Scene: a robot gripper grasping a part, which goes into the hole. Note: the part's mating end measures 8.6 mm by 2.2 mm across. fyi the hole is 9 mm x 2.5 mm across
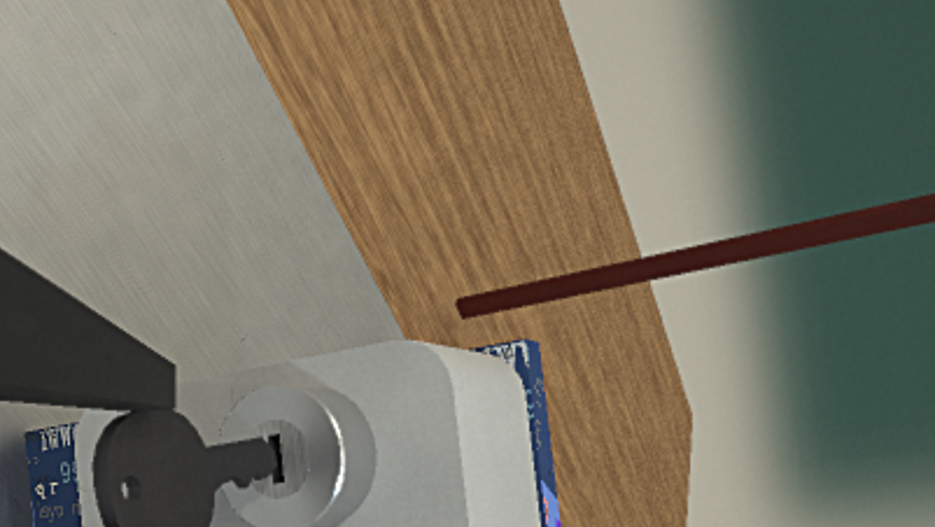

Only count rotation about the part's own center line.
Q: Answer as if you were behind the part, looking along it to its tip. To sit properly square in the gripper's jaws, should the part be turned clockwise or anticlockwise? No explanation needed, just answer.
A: Clockwise

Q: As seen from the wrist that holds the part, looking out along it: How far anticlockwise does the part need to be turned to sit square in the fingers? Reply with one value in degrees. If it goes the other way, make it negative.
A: -7

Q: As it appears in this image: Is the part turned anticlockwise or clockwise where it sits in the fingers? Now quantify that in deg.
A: Anticlockwise, 7°

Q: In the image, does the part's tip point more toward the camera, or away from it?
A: Away

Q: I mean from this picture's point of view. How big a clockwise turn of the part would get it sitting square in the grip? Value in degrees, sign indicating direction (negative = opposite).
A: 7
